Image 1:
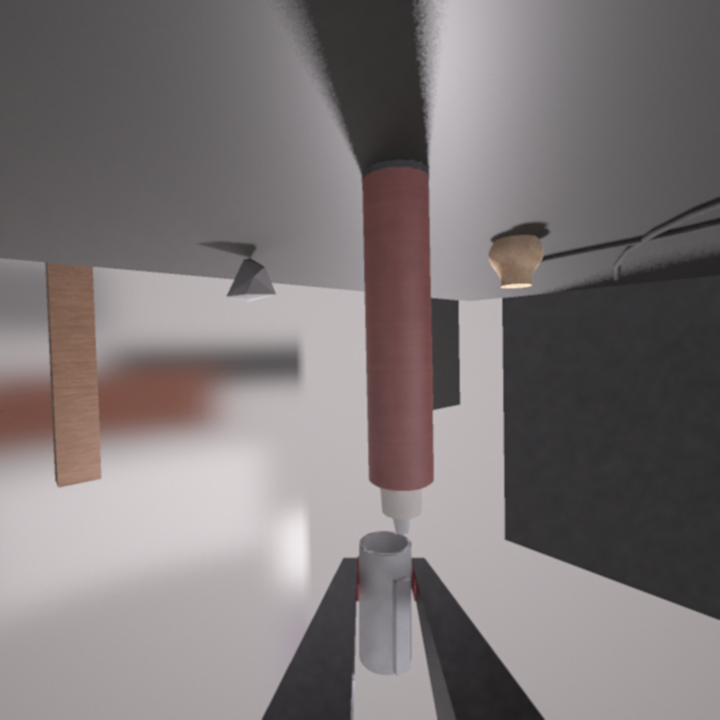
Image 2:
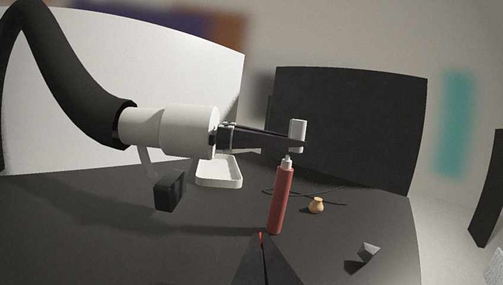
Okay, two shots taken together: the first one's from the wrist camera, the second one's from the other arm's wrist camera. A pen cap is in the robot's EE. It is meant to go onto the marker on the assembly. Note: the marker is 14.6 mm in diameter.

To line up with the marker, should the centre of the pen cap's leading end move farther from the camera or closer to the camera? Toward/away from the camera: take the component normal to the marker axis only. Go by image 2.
Farther

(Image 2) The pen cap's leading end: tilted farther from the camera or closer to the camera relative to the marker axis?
Farther

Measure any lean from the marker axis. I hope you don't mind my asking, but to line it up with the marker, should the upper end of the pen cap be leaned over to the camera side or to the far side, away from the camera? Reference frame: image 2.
Far side
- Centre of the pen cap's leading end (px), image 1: (385, 542)
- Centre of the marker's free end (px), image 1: (402, 531)
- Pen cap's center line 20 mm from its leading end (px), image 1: (385, 598)
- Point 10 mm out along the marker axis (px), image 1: (402, 560)
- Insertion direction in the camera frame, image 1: [-0.02, -1.00, -0.03]
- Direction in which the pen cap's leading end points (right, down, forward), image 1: [0.00, -1.00, 0.00]
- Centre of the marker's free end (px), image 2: (287, 155)
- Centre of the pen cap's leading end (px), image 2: (295, 151)
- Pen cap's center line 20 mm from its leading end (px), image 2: (297, 135)
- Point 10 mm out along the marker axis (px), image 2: (289, 147)
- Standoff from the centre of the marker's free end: 7 mm
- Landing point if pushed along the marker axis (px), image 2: (294, 156)
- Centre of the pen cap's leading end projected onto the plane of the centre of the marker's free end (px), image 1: (384, 522)
